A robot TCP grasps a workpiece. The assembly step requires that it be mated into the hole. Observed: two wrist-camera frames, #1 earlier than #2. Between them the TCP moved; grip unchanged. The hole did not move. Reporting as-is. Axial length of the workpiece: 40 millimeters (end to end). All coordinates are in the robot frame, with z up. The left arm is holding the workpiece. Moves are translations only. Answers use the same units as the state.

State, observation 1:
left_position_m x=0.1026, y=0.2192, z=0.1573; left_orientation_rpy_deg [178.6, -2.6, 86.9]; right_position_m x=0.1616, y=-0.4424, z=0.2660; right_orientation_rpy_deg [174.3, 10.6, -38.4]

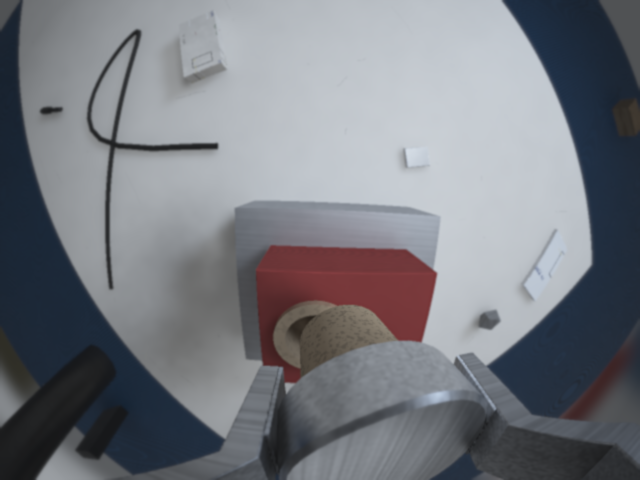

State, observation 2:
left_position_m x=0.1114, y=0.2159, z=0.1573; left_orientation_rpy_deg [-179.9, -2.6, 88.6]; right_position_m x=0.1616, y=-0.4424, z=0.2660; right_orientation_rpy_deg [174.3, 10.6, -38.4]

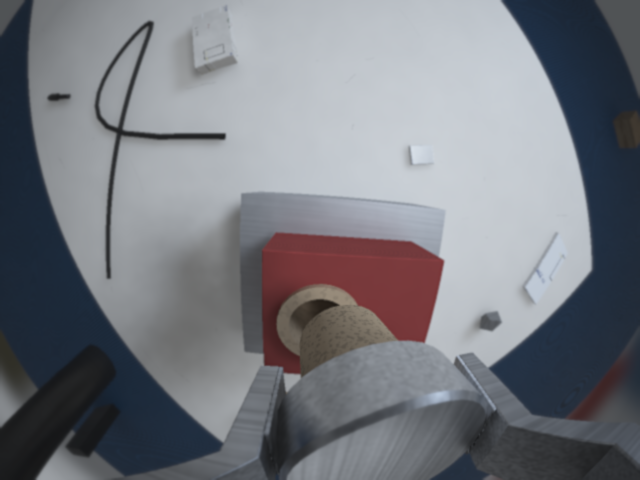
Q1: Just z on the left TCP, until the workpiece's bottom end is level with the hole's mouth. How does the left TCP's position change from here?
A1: x=0.0000, y=0.0000, z=-0.0372

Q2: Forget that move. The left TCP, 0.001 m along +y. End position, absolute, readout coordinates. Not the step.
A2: x=0.1114, y=0.2169, z=0.1573
